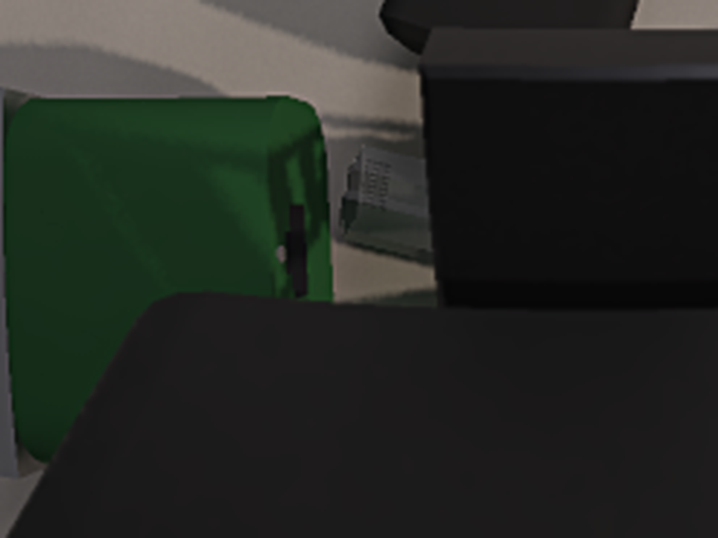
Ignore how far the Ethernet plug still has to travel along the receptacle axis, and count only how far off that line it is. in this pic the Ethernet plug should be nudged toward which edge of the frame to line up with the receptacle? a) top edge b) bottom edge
b
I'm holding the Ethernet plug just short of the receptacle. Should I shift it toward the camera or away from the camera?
I should shift it toward the camera.
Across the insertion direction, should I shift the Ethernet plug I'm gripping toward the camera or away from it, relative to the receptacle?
I should shift it toward the camera.
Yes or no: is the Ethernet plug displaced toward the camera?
No
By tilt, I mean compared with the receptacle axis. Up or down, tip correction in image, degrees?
Down 15°
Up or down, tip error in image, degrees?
Up 15°
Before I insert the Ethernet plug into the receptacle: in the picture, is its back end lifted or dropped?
Dropped
